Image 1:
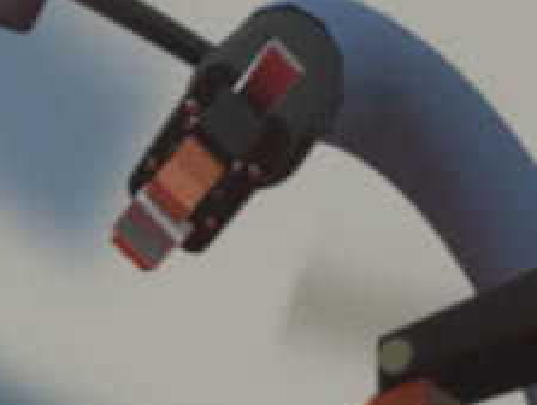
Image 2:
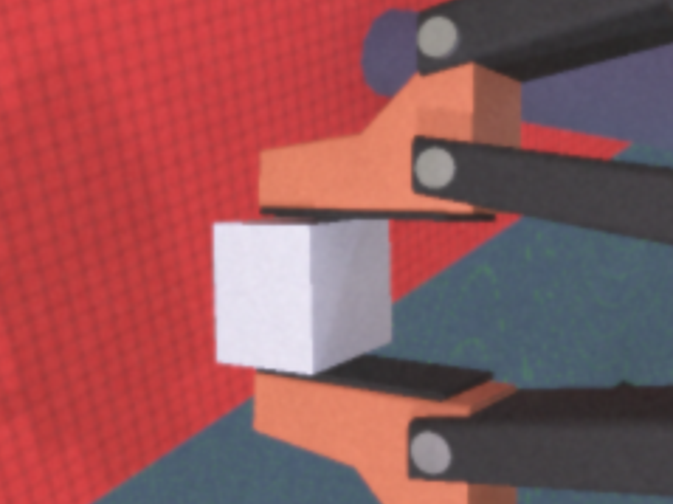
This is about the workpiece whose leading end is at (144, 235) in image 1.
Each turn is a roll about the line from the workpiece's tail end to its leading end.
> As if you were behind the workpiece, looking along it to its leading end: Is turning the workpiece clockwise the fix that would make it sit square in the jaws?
Yes
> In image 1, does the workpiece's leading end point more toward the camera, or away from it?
Toward
